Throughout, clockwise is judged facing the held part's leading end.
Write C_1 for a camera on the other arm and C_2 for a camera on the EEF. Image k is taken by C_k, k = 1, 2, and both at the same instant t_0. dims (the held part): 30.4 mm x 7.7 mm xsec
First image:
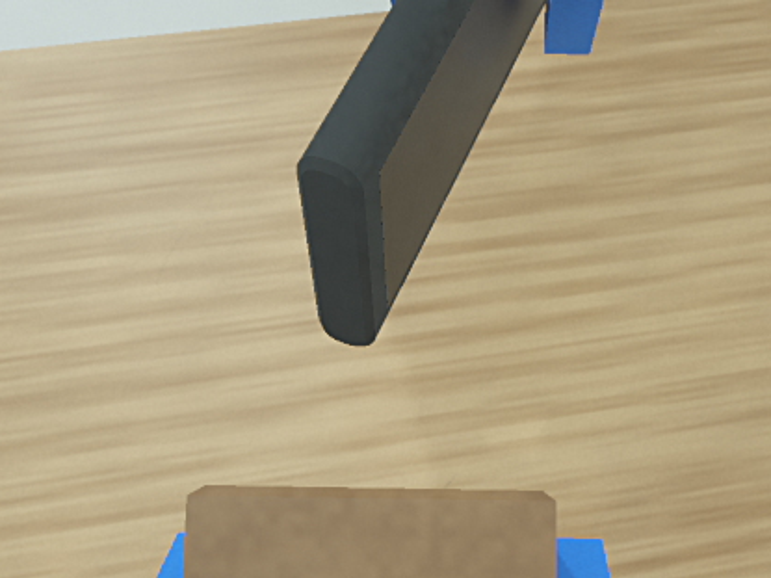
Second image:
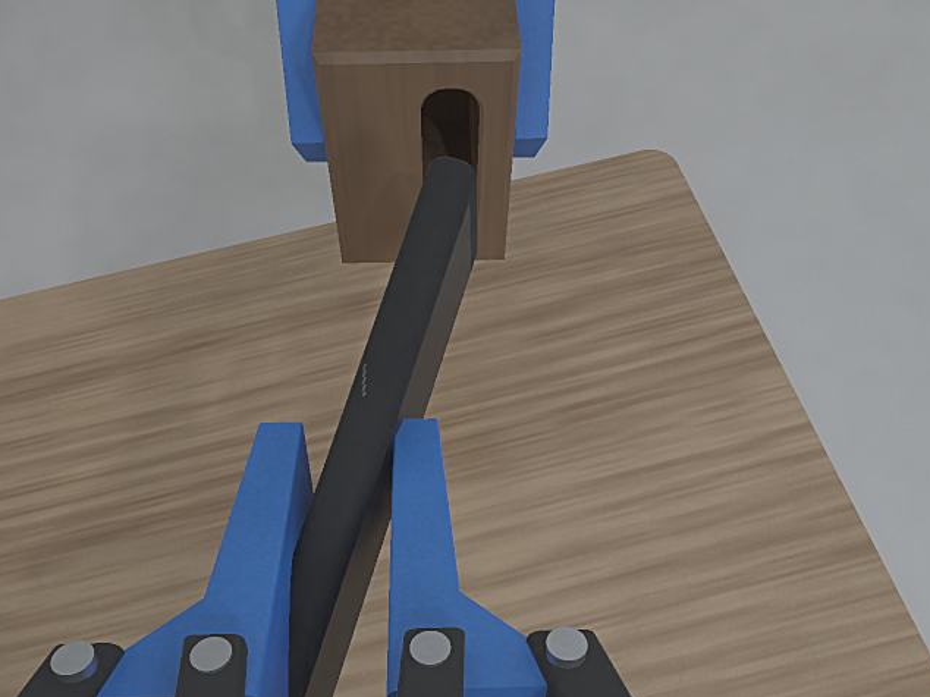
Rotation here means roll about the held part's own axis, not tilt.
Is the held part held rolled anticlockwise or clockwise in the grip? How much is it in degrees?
Clockwise, 3°
